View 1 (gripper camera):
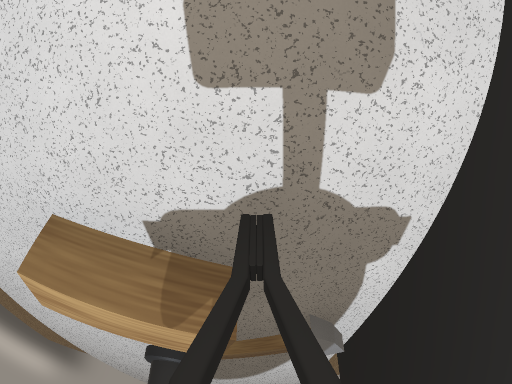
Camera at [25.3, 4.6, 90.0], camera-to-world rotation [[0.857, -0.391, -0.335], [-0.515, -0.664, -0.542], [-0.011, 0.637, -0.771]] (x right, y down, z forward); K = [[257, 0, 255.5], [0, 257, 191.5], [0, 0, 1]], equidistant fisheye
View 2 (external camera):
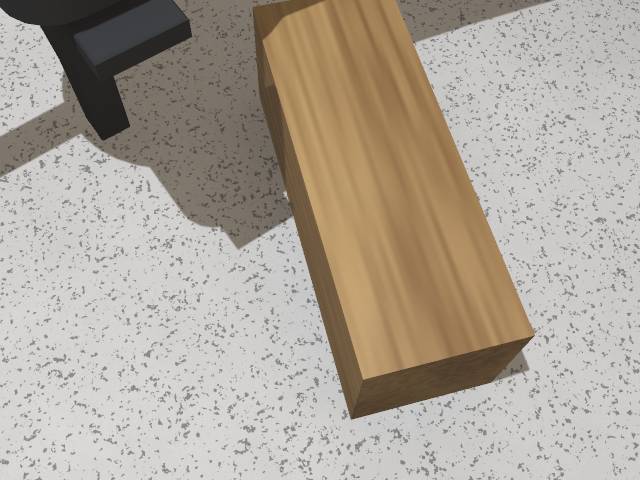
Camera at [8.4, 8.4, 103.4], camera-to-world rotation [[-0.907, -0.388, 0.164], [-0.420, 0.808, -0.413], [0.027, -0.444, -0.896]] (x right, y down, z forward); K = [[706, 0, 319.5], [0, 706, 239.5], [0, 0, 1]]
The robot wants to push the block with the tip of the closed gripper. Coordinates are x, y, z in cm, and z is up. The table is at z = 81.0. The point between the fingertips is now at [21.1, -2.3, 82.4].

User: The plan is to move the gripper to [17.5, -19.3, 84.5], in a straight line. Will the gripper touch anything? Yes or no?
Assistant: No

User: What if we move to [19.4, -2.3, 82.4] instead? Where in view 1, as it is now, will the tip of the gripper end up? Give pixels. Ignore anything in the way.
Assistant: [224, 236]

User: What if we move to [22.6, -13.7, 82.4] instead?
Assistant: [354, 305]

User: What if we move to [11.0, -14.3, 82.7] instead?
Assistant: [229, 339]

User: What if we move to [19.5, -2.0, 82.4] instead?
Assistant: [222, 231]

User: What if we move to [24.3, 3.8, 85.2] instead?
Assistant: [235, 77]

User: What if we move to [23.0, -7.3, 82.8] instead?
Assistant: [336, 271]

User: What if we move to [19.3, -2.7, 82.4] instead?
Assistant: [228, 242]

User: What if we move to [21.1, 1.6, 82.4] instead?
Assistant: [200, 157]
